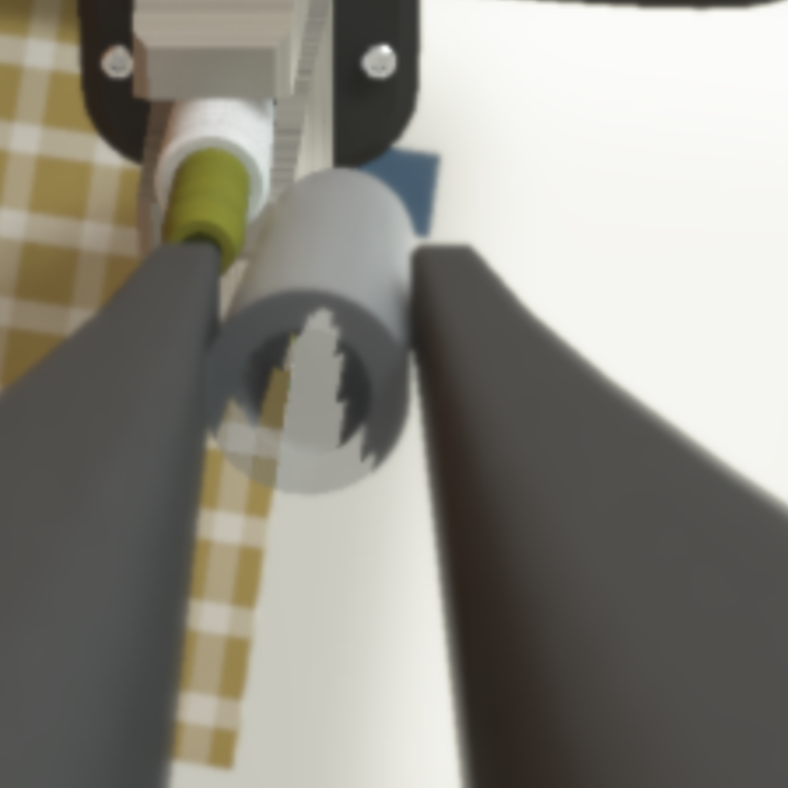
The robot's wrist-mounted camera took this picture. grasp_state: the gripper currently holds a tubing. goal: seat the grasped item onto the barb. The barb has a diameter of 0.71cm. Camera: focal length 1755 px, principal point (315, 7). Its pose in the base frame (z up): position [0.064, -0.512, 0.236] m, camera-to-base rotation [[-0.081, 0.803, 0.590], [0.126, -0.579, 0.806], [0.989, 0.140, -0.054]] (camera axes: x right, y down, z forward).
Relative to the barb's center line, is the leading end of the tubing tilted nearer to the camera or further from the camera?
Further
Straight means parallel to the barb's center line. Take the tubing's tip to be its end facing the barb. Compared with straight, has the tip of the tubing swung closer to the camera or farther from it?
farther
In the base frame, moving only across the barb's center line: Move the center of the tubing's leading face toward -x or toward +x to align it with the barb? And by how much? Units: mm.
2.2 mm +x
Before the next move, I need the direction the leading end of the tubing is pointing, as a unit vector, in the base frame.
[0.52, 0.85, -0.01]
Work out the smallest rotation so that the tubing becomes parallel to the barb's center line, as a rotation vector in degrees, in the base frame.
[-4, 2, 9]
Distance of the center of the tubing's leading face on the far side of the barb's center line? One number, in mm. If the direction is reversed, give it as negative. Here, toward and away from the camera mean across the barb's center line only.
-2.2
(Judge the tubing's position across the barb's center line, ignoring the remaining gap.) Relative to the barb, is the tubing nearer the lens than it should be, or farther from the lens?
Nearer
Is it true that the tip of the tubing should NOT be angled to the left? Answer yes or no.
no
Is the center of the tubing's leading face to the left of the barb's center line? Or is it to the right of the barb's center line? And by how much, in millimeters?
11.0 mm right
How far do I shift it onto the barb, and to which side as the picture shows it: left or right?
11.0 mm to the left
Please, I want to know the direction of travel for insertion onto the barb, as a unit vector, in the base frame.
[0.38, 0.92, -0.09]
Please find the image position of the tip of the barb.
(200, 252)
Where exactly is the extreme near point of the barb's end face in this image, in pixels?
(202, 220)
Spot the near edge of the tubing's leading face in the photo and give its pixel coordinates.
(344, 167)
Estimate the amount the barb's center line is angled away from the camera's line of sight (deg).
22
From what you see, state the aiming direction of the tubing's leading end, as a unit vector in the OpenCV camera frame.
[0.06, -0.08, 1.00]
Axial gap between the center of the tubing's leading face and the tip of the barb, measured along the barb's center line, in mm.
1.2 mm
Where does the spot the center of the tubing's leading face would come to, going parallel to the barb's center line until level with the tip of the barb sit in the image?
(338, 235)
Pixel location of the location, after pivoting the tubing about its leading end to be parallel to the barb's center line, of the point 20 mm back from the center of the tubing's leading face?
(342, 350)
